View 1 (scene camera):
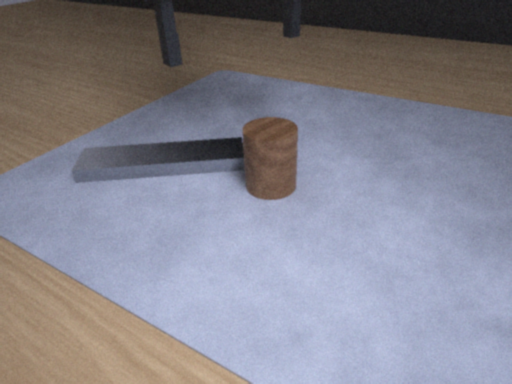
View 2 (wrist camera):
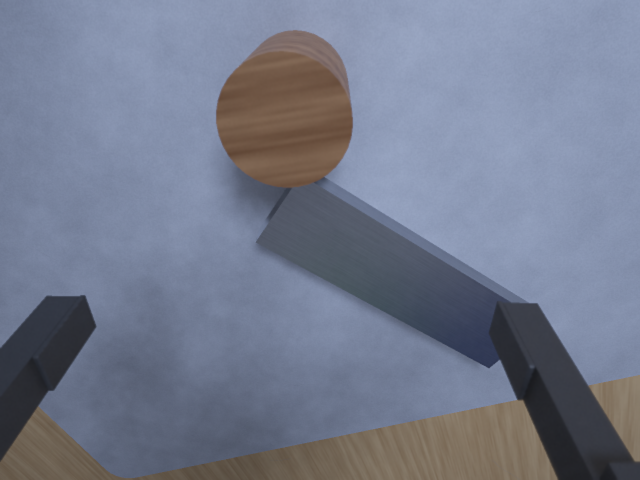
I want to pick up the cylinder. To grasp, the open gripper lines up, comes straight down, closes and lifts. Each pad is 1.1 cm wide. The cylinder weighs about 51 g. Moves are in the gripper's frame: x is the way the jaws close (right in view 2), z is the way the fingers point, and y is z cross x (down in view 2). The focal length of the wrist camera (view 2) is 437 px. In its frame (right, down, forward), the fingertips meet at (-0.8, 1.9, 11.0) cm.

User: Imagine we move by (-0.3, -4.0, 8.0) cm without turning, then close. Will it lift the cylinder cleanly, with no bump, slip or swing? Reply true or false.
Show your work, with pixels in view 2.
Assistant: Open fingertips: (156, 79) and (436, 79)
Their height above the table: 3.2 cm
Way in: clear.
The fingers overlap it by 2.3 cm from their tips.
Width at the pads: 4.3 cm
Once gripped, the pads press on it about 15° from head-on.
Weight: about 51 g
Center of mass: (291, 103), 1.0 cm horizontally from the middle of where it's gripped
The pads can hold that.
Answer: true

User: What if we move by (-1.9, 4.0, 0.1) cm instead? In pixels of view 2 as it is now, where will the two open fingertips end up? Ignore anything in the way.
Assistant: (67, 408) and (401, 415)

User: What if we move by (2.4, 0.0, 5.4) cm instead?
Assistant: (227, 212) and (512, 215)
